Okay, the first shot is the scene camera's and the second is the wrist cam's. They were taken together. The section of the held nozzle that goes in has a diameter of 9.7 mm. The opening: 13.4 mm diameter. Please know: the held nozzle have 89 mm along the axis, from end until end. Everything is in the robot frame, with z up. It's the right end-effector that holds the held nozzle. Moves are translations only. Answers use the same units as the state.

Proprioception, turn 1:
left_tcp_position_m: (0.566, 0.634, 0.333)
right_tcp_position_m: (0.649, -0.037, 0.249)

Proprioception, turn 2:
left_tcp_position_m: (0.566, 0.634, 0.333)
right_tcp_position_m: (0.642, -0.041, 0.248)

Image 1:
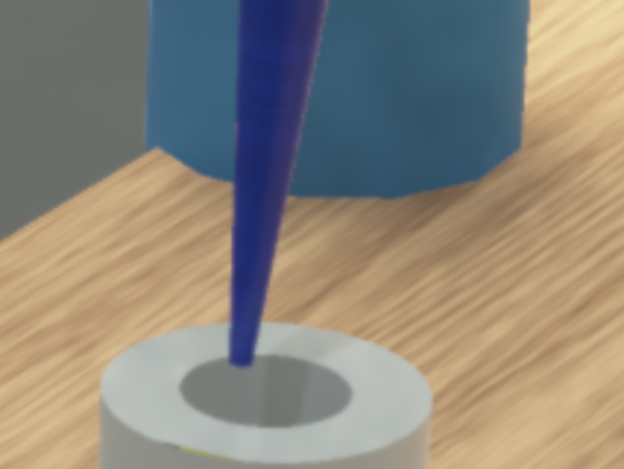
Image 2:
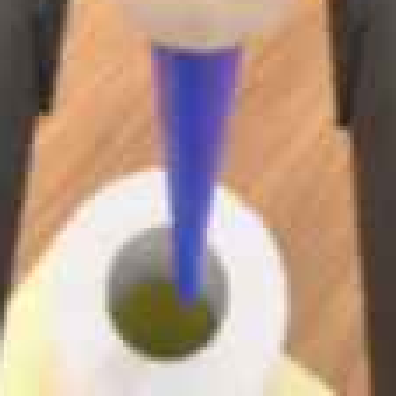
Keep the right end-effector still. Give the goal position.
(0.642, -0.041, 0.248)

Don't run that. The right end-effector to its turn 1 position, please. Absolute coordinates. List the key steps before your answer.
Now at (0.642, -0.041, 0.248)
Move by (0.007, 0.004, 0.001)
x: 0.642 + 0.007 = 0.649
y: -0.041 + 0.004 = -0.037
z: 0.248 + 0.001 = 0.249
=> (0.649, -0.037, 0.249)
